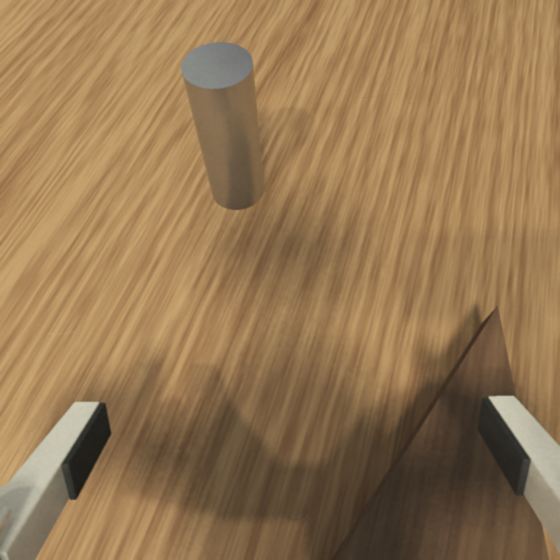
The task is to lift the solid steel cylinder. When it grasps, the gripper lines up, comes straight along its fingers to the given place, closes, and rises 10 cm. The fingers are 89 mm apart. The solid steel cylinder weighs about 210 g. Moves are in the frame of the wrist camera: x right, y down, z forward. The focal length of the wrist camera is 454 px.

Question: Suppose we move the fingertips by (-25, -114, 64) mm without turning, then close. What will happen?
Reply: It's held firmly, and lifts cleanly.

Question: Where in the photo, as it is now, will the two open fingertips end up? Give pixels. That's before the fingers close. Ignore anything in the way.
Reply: (107, 70) and (339, 63)

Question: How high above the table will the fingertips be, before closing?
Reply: 44 mm

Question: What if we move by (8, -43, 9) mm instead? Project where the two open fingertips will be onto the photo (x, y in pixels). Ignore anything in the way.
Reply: (152, 245) and (494, 238)

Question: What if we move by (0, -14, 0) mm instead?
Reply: (109, 361) and (479, 356)
